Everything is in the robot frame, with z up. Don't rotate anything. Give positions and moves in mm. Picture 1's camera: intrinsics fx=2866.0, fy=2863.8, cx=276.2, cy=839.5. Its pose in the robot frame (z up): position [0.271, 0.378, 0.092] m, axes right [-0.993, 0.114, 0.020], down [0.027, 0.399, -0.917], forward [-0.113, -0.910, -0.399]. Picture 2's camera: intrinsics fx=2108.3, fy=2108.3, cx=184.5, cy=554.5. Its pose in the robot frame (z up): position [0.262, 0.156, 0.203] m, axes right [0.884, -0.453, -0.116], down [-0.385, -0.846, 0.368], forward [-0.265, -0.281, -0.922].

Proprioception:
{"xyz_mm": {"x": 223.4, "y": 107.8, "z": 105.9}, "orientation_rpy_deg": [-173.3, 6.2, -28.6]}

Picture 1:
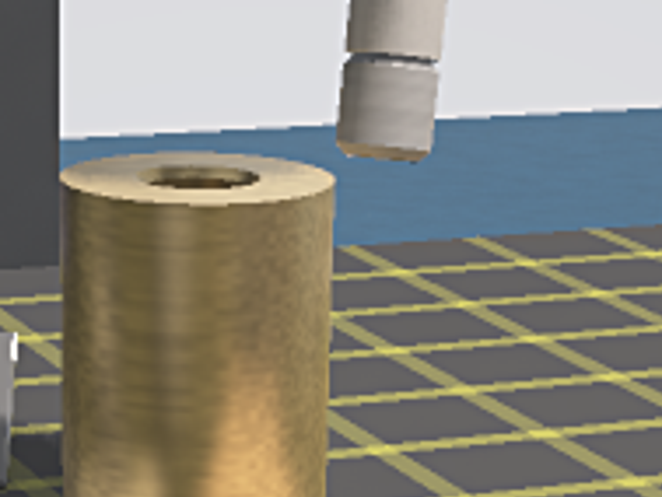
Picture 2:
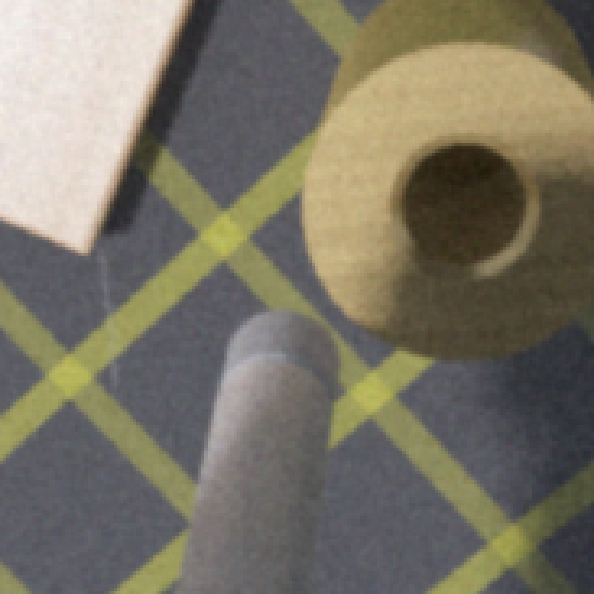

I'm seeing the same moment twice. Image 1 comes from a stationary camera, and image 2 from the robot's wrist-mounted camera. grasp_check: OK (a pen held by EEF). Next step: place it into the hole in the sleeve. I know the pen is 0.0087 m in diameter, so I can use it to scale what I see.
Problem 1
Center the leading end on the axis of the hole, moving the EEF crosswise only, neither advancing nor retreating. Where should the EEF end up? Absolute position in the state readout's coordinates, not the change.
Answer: {"x": 240.4, "y": 112.2, "z": 105.9}

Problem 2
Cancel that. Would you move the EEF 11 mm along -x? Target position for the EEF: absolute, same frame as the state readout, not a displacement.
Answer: {"x": 212.4, "y": 107.8, "z": 105.9}
